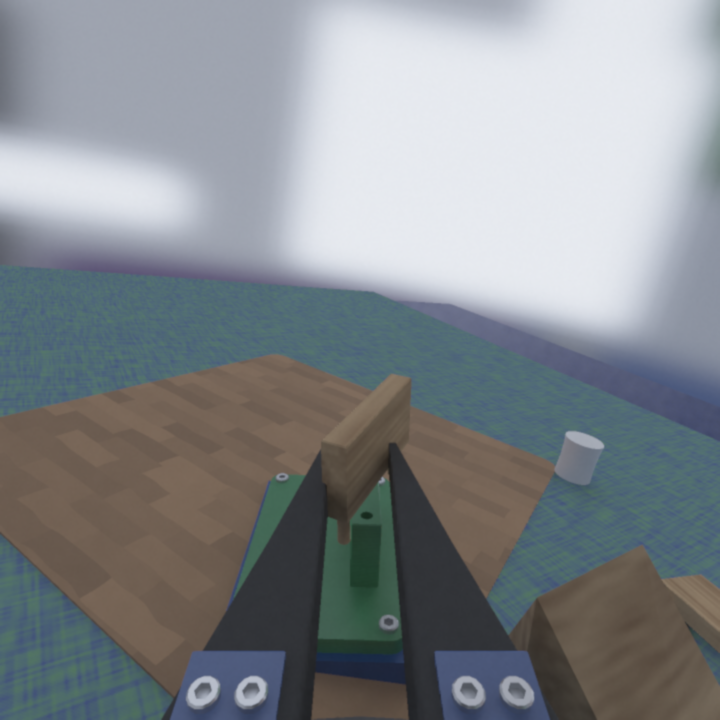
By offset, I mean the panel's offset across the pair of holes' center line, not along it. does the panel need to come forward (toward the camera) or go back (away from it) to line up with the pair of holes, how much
back, 21 mm
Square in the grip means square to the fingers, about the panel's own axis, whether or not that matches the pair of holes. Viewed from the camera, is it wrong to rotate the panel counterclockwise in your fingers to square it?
No
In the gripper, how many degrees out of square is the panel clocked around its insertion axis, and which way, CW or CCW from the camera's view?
27° CW
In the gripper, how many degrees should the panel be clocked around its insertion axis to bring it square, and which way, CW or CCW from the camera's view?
27° CCW
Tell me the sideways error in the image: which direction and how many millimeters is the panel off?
Right, 2 mm
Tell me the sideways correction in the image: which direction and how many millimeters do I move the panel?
Left, 2 mm
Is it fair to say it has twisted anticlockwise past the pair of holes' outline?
No
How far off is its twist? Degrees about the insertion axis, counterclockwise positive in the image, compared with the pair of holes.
-27
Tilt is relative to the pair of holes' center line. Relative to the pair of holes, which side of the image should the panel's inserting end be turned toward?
Left
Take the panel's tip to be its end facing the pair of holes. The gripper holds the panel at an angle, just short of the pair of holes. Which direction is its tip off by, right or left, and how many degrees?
Right, 2 degrees
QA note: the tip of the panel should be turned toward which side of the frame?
Left
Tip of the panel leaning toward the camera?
No
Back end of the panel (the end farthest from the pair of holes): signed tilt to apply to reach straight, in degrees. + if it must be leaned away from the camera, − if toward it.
6°
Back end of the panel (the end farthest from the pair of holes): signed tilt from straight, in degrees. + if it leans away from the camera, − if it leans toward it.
-6°
